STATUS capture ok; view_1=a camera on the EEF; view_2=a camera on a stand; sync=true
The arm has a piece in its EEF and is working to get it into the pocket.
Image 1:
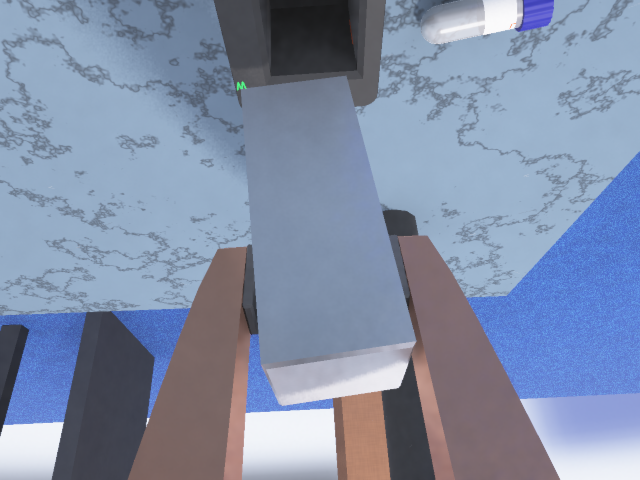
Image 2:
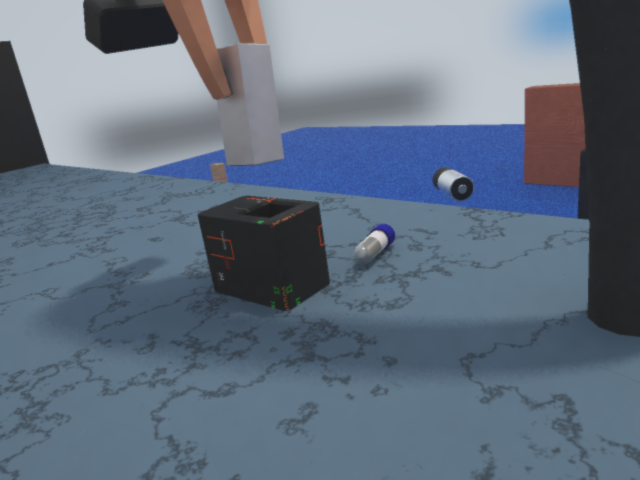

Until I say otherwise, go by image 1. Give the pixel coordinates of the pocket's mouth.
(311, 39)
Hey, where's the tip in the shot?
(297, 120)
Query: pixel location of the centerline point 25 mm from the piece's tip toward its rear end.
(309, 189)
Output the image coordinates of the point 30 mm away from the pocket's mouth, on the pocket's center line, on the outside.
(316, 108)
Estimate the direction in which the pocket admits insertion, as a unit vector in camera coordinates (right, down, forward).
[-0.05, -0.86, 0.50]
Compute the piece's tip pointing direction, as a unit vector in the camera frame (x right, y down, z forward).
[-0.14, -0.83, 0.54]
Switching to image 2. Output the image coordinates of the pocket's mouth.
(269, 208)
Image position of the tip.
(255, 162)
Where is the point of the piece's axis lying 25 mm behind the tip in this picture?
(250, 124)
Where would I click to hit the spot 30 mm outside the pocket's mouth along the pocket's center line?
(262, 166)
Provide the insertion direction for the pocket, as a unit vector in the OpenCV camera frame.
[0.13, 0.93, 0.34]
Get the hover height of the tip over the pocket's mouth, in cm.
3.4
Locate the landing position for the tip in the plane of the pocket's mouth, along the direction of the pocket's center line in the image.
(264, 210)
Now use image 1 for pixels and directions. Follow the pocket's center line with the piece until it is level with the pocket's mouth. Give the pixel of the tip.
(294, 42)
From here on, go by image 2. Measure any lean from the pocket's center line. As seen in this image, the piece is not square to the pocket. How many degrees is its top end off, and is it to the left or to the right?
2 degrees, to the right
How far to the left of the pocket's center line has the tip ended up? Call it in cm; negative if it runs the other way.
0.4
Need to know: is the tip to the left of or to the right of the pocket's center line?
left
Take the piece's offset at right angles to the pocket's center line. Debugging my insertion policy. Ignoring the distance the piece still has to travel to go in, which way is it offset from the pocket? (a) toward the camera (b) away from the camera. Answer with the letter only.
a
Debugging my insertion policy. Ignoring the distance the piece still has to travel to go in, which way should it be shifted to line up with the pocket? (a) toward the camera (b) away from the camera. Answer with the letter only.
b
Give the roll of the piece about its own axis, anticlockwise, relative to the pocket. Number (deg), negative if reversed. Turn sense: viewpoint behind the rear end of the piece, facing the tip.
0
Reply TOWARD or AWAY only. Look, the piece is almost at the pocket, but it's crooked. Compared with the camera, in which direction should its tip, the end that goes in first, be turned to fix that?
AWAY
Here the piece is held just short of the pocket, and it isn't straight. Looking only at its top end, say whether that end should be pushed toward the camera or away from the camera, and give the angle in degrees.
Toward the camera, 5°
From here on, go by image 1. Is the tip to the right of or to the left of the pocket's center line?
left
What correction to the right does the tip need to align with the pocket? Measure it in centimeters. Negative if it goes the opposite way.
0.6
